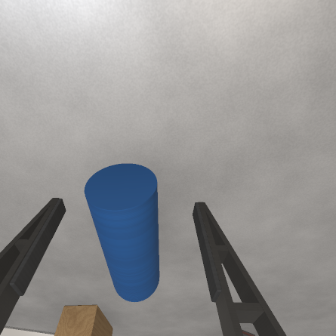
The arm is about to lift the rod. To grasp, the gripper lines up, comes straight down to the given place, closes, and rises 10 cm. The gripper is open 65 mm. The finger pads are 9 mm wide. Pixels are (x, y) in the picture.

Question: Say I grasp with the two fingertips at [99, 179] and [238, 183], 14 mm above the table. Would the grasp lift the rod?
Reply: No.
